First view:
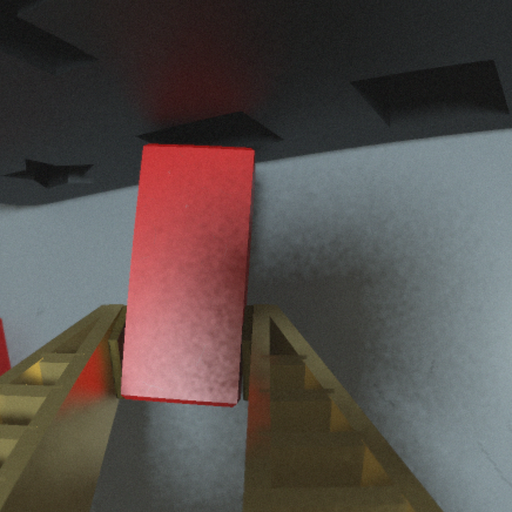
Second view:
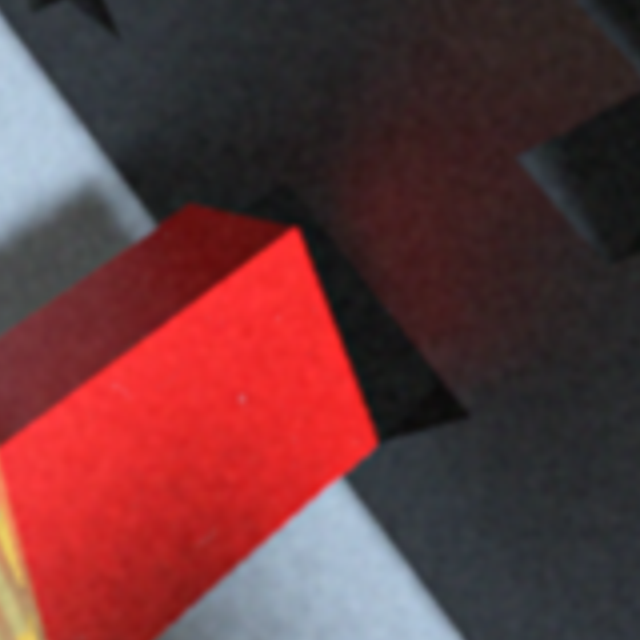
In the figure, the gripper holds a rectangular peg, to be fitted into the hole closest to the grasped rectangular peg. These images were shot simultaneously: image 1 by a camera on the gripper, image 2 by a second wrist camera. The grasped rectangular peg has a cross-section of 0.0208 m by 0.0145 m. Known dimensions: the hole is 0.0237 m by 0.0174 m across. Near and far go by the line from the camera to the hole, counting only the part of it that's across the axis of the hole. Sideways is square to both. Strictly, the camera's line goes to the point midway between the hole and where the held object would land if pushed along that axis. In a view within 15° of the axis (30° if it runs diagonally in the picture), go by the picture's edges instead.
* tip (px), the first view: x=202, y=157
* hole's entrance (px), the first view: x=210, y=137
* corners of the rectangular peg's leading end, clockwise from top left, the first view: x=148, y=143, x=250, y=147, x=252, y=169, x=159, y=165
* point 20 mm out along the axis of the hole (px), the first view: x=209, y=237
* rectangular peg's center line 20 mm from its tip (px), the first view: x=193, y=256
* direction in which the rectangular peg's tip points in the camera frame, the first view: [0.06, -0.99, 0.10]
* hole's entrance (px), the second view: x=332, y=315
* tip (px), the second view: x=284, y=315
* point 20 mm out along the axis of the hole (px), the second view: x=178, y=455
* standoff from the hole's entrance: 3.3 mm
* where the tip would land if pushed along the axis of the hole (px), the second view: x=308, y=294
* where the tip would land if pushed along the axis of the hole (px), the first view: x=202, y=141
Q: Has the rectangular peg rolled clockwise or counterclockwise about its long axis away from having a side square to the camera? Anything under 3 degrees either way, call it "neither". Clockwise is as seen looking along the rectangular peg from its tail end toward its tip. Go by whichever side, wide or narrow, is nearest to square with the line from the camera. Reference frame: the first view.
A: counterclockwise
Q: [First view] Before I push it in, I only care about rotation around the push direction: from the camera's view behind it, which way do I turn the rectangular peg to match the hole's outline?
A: Counterclockwise
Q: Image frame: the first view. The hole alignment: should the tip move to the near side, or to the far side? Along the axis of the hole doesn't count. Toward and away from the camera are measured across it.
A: near side
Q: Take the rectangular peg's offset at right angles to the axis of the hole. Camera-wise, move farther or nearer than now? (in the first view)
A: Nearer
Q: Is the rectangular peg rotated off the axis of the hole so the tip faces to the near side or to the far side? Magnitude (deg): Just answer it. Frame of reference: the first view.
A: 1 degree to the far side
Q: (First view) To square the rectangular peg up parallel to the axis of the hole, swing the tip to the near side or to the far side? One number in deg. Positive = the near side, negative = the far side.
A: 1
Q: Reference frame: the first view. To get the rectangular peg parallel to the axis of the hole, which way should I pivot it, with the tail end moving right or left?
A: right
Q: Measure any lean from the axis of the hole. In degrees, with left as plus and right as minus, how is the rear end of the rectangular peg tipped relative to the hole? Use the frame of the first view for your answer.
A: +4°
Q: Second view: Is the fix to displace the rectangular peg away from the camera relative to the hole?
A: No
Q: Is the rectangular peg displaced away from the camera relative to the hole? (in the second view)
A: Yes
